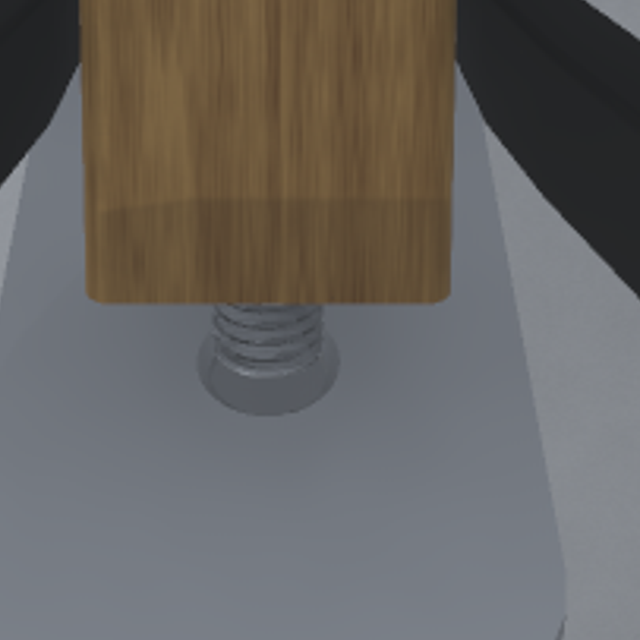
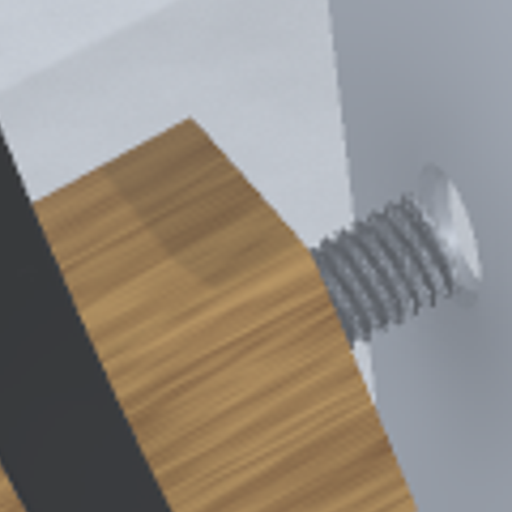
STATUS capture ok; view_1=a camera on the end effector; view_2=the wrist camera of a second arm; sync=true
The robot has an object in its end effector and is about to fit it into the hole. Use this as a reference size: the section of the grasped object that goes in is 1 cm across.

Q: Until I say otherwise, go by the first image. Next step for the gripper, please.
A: Swing the object's rear end 14 degrees nearer to the camera, pivoting on its tip. Then push it straight in.

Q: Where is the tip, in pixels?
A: [268, 349]

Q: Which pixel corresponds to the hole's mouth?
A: [268, 360]

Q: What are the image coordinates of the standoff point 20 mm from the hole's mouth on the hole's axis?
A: [266, 186]

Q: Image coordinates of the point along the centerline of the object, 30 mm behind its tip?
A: [268, 36]

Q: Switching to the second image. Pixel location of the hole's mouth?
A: [447, 236]

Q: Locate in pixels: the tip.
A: [435, 241]

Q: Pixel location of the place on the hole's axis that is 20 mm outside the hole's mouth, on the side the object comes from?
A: [233, 302]

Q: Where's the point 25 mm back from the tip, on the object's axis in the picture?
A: [181, 379]

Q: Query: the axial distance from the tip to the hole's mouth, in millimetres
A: 1.2 mm

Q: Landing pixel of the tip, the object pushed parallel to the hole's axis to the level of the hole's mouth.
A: [448, 237]

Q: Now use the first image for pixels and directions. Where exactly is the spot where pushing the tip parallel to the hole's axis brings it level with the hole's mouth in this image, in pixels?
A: [268, 359]

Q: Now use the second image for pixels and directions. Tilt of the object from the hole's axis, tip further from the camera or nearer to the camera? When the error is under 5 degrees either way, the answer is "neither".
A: nearer

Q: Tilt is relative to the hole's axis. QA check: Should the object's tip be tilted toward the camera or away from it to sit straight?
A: The tip should be tilted 7° away from the camera.
